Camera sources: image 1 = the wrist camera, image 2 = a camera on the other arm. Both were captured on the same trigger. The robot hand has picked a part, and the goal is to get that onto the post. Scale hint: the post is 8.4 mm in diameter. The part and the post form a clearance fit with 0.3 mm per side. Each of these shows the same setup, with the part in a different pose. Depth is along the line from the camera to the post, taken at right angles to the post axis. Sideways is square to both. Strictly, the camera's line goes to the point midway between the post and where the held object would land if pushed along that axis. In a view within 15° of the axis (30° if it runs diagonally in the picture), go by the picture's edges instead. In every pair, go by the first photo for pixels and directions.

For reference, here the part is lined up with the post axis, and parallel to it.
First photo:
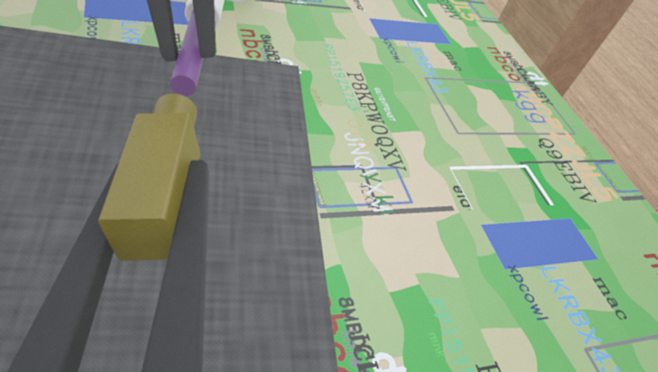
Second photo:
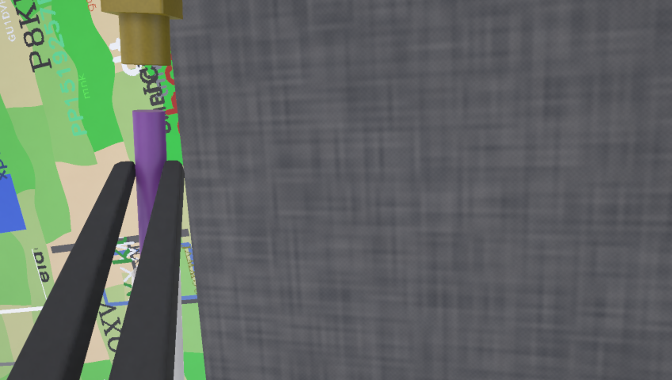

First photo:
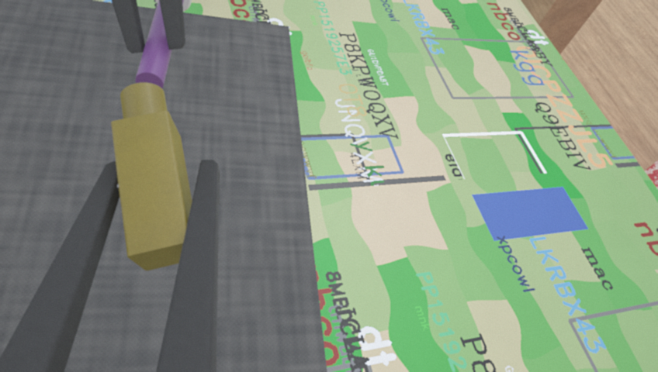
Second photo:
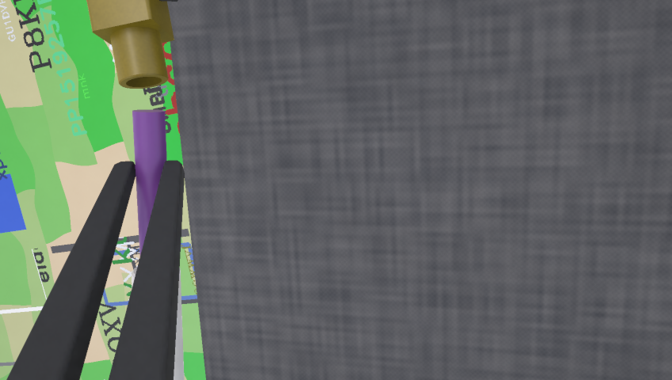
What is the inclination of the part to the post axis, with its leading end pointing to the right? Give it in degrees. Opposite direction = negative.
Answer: -18.6

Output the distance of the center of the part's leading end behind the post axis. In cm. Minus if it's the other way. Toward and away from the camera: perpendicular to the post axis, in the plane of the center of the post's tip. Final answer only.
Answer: -0.21

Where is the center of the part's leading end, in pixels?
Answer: [142, 94]

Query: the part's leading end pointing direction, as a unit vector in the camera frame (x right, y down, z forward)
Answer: [-0.25, -0.90, 0.35]

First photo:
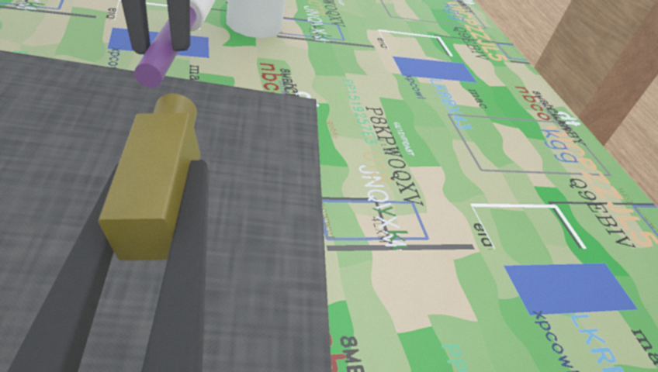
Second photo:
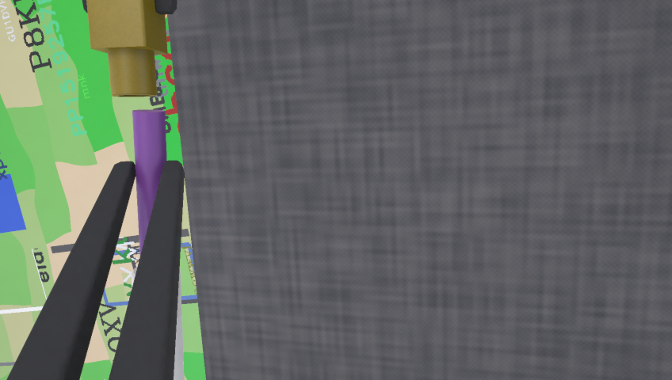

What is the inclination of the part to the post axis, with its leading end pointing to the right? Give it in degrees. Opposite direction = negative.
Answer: -6.6

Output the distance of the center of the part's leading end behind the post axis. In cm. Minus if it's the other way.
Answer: 0.36

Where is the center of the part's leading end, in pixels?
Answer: [176, 109]

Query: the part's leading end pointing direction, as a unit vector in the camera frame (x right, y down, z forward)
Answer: [-0.03, -0.73, 0.68]

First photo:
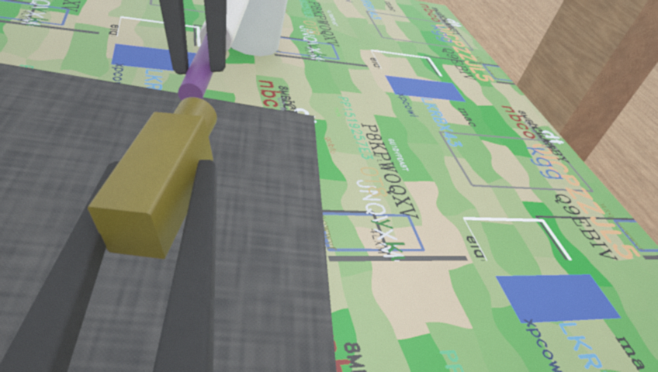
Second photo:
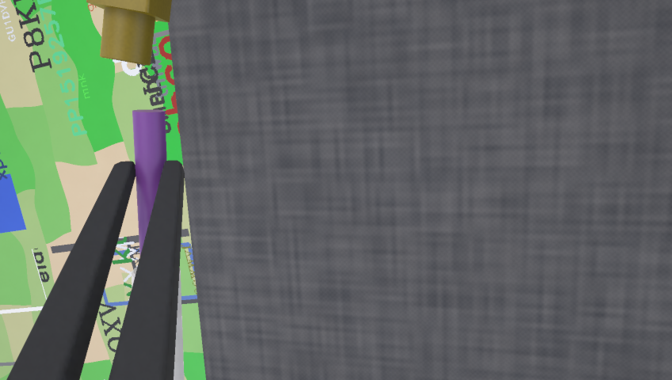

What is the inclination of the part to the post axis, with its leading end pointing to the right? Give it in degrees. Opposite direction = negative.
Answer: 4.9

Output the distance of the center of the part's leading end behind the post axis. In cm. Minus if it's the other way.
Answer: -0.30

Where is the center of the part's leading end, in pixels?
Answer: [198, 113]

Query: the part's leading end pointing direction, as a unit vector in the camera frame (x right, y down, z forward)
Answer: [0.15, -0.68, 0.72]

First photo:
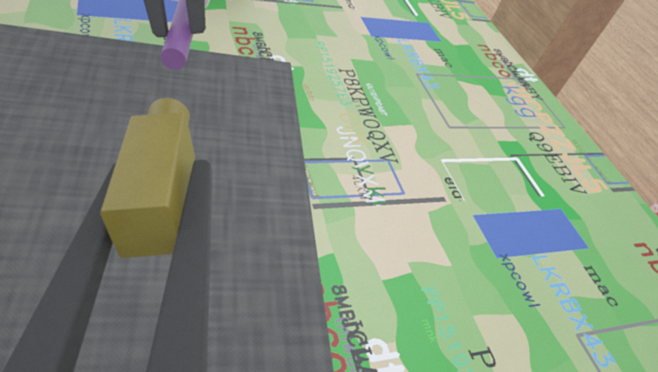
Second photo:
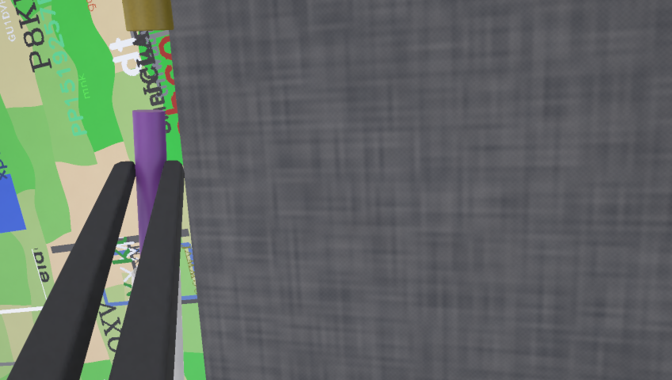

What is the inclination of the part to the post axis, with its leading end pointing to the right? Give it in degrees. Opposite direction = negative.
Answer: -1.5

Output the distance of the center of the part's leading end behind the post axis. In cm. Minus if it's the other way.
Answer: 0.57

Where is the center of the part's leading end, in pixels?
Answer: [169, 114]

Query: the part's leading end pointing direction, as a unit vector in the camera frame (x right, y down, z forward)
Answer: [-0.10, -0.67, 0.74]
